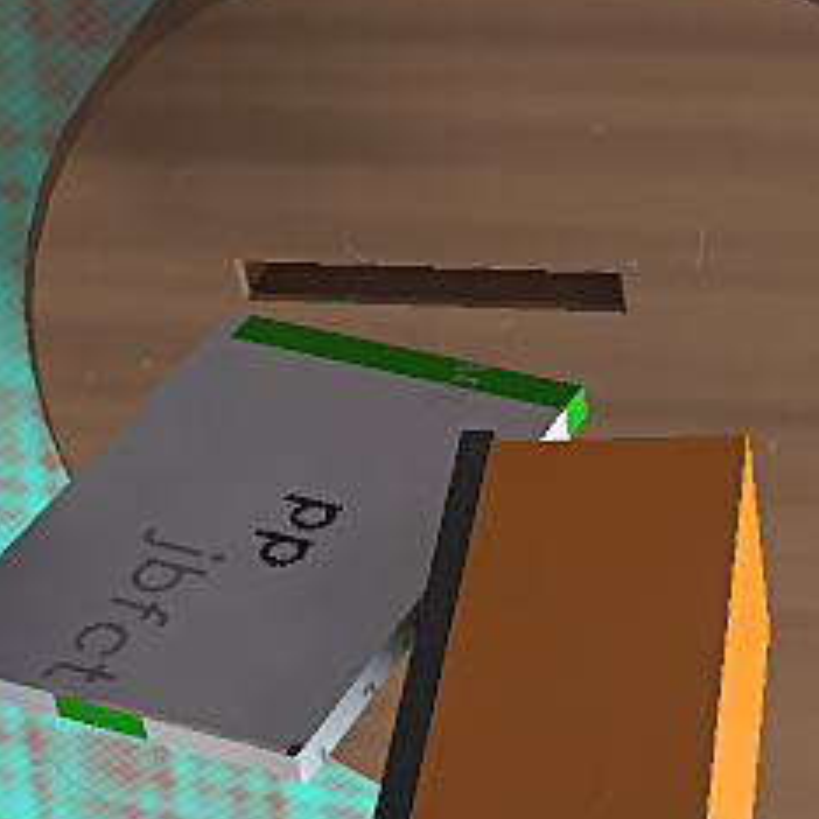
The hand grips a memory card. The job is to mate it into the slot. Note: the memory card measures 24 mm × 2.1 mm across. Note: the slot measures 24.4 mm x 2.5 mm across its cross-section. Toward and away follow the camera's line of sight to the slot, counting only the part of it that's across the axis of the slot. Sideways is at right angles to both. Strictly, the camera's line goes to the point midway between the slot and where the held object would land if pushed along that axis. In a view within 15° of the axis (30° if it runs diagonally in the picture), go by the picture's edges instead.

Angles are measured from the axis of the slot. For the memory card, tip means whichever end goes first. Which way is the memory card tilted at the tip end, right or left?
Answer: Right
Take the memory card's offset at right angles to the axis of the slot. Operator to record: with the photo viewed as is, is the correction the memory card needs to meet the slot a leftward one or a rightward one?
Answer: Leftward
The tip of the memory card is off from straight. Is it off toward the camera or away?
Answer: toward
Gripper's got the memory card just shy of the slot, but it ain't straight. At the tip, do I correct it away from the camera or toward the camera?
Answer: Away
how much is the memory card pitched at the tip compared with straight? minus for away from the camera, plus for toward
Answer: +6°
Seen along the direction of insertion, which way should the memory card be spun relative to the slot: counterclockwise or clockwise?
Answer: It should be spun counterclockwise.
